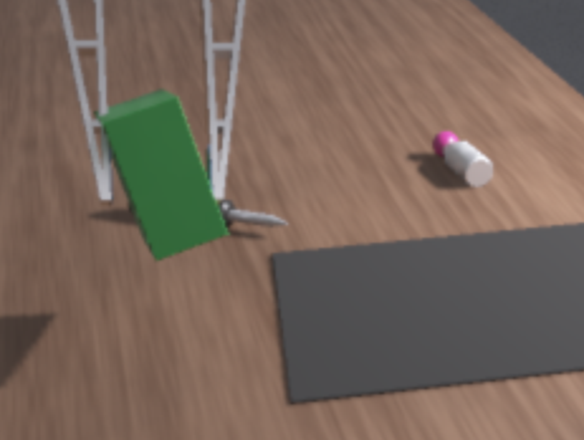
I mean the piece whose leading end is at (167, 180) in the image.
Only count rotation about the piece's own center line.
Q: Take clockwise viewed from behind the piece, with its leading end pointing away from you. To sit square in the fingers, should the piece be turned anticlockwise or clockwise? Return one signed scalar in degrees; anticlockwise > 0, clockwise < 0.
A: 19.1
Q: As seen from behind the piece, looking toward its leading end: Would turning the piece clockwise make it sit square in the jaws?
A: No
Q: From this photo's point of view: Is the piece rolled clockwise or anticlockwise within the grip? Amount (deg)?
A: Anticlockwise, 19.1°
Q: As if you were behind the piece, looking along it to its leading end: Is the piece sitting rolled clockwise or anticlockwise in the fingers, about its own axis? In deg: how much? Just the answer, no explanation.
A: Clockwise, 19.1°
